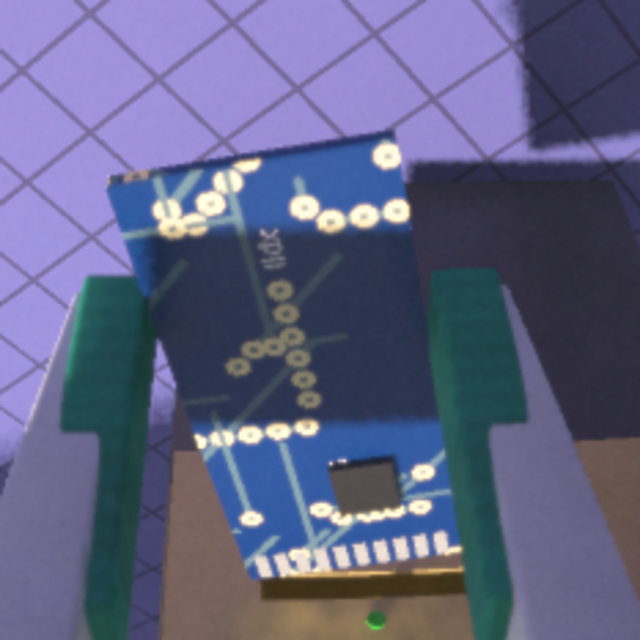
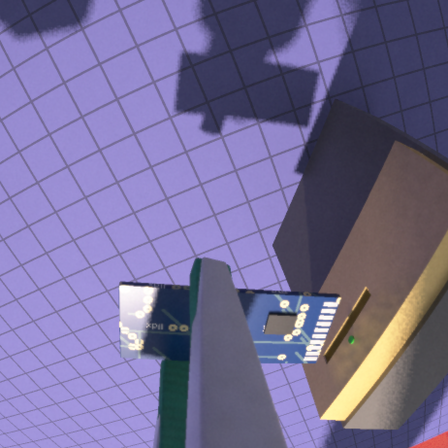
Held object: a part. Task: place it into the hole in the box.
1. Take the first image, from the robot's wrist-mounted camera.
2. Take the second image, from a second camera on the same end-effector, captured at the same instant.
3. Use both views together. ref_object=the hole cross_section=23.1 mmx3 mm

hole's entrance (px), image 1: [373, 584]
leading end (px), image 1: [356, 561]
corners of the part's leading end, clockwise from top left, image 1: [251, 568], [461, 539], [463, 552], [251, 580]
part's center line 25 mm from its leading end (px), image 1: [311, 396]
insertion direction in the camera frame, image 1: [-0.03, 0.82, 0.58]
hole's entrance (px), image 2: [345, 327]
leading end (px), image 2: [327, 330]
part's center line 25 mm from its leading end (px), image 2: [229, 327]
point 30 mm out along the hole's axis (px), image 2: [235, 306]
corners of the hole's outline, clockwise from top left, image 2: [365, 287], [370, 295], [326, 363], [323, 355]
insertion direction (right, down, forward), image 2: [0.95, 0.21, 0.25]
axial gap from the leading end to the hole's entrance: 4.5 mm
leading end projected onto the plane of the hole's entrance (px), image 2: [342, 333]
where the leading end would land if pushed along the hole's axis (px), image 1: [354, 585]
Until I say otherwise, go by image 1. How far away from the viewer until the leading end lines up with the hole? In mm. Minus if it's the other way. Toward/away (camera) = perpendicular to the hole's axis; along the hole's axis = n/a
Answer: 0.3
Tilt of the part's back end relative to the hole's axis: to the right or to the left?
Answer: left
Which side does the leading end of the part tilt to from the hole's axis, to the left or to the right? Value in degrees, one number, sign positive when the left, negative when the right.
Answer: -11
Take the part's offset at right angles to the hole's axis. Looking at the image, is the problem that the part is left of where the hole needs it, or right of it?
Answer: It's left of it.
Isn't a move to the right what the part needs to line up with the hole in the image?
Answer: Yes
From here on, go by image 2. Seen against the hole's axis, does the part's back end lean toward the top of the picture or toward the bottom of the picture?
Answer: down
